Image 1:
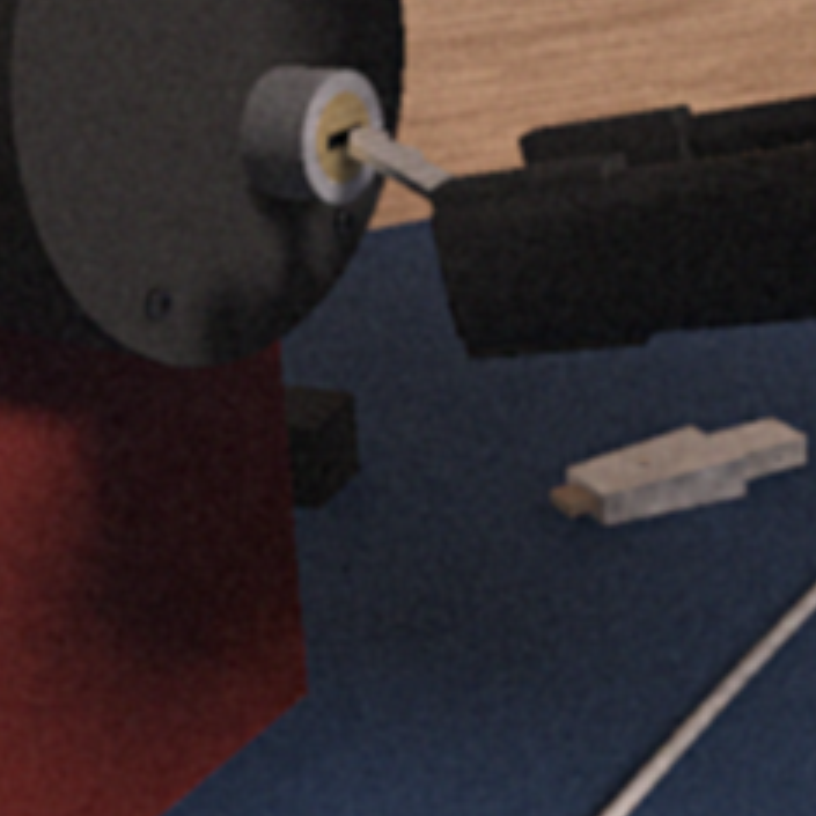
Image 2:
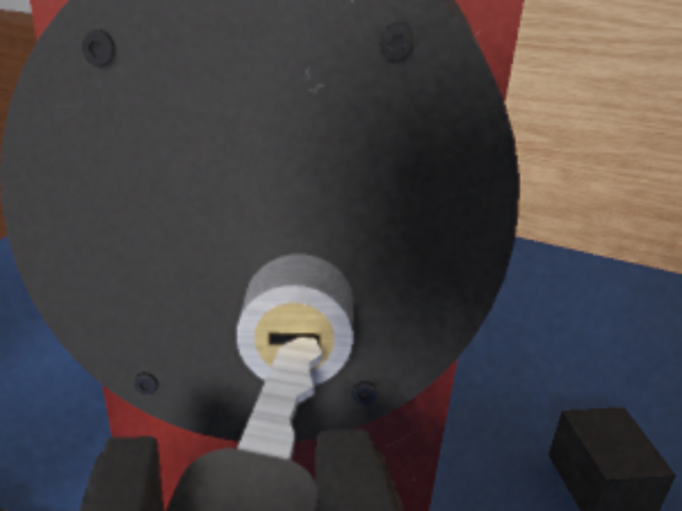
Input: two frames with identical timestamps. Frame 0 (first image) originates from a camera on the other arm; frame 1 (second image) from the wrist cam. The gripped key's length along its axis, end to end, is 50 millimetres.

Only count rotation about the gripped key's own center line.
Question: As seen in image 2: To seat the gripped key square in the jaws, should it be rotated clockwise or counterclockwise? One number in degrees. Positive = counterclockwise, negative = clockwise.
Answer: -7

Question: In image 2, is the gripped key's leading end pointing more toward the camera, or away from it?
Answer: away

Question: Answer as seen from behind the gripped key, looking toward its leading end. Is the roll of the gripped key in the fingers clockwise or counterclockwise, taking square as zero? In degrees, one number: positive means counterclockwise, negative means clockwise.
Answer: 7

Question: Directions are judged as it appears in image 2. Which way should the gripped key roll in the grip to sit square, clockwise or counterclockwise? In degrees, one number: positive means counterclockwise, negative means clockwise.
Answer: -7
